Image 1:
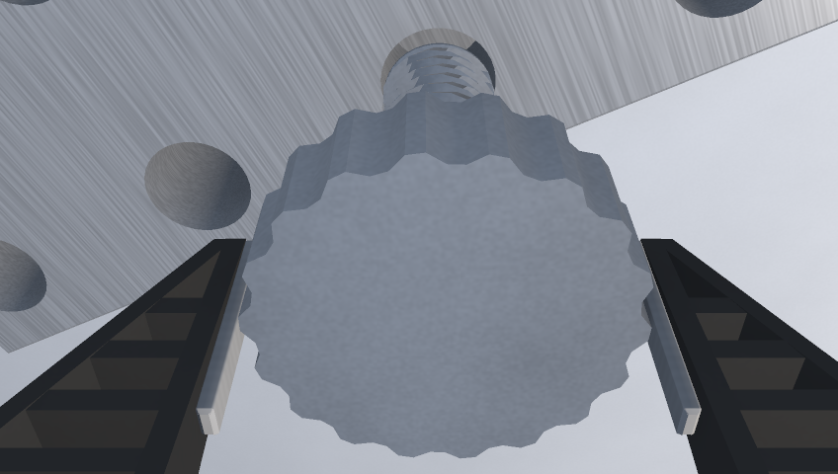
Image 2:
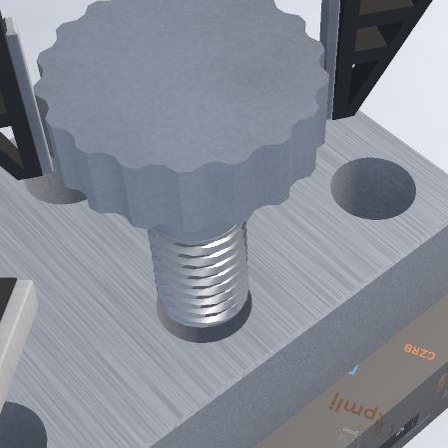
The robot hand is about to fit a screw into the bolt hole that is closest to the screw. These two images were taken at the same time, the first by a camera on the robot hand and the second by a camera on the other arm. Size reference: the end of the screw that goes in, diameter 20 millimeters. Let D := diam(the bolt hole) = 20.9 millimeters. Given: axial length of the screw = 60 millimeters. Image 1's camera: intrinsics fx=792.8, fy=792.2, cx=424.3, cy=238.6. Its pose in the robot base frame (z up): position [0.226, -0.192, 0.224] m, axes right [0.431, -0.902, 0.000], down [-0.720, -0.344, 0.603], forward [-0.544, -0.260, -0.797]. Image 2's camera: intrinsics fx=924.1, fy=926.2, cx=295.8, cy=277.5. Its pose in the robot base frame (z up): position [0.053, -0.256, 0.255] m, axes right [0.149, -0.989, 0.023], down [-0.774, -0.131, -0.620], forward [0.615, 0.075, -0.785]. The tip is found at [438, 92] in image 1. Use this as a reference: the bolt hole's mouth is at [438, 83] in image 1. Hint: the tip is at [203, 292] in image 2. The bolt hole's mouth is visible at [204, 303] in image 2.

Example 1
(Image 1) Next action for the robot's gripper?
It's lined up and straight, so slide it straight in.
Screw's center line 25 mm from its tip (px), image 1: [440, 167]
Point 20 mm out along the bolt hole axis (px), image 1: [439, 138]
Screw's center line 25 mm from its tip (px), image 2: [196, 213]
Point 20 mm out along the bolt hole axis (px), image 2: [198, 243]
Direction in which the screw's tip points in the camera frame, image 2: [-0.02, 0.62, 0.78]
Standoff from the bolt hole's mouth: 3.9 mm
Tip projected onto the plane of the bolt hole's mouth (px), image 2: [204, 303]
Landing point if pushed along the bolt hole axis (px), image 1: [438, 83]

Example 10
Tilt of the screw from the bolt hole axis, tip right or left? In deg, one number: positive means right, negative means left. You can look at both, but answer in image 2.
0
